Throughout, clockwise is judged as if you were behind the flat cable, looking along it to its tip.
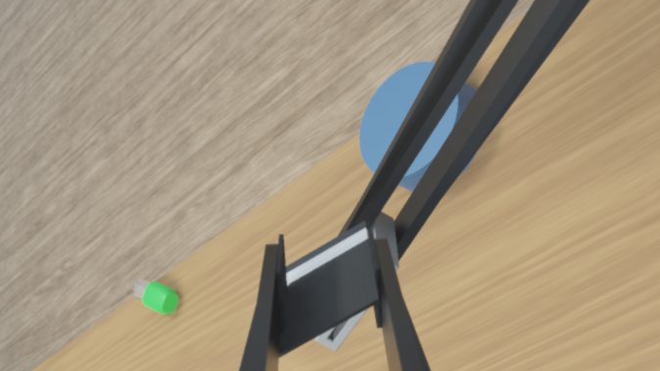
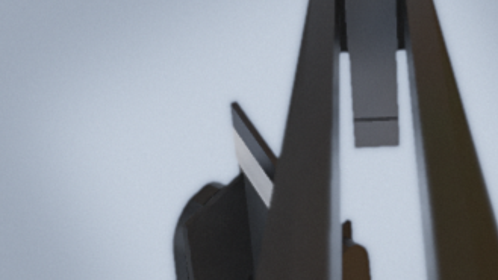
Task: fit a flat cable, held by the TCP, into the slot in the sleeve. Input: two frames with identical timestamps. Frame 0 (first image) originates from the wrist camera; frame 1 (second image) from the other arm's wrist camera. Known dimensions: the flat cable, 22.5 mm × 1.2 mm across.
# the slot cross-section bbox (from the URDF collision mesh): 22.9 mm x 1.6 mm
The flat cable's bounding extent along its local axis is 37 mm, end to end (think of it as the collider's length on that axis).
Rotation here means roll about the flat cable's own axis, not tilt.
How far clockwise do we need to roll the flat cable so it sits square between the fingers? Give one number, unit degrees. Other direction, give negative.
+29

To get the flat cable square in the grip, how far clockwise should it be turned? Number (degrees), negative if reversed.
+29
